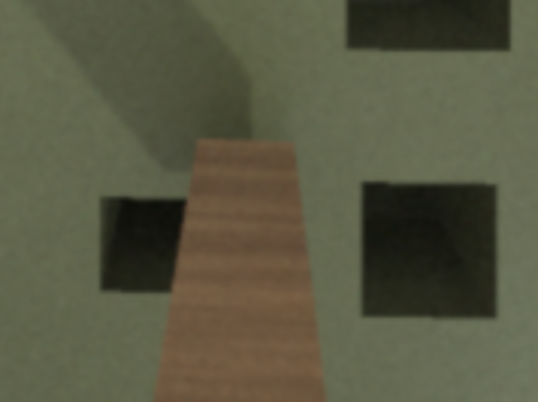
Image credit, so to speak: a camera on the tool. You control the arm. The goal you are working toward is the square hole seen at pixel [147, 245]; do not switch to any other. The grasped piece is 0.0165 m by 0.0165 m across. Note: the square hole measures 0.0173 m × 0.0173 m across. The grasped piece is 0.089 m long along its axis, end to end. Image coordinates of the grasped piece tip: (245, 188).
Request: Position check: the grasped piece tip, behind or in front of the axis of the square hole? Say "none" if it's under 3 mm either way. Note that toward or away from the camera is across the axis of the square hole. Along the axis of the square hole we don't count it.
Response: in front
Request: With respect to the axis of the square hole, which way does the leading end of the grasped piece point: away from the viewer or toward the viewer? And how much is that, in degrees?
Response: 0°
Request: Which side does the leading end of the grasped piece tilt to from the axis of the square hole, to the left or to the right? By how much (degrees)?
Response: right, 3°
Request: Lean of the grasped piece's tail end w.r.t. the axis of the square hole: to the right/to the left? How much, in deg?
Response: left, 3°
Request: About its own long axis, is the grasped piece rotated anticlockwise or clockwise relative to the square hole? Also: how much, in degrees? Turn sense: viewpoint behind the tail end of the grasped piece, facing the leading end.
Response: 0°
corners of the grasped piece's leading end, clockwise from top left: (198, 138), (293, 142), (293, 238), (198, 234)
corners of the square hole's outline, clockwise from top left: (100, 196), (195, 198), (195, 293), (100, 292)
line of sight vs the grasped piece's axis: 23°
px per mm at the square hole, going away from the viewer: 5.5
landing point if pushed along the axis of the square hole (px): (244, 171)
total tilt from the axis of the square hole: 3°
